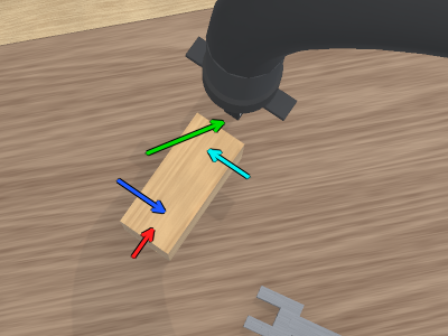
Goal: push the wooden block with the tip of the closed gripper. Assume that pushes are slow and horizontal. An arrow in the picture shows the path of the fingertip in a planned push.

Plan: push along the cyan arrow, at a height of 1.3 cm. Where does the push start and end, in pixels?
From (247, 176) to (210, 151)

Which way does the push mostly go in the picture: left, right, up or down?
left

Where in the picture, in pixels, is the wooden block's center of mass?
(183, 188)

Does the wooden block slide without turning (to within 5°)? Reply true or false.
false
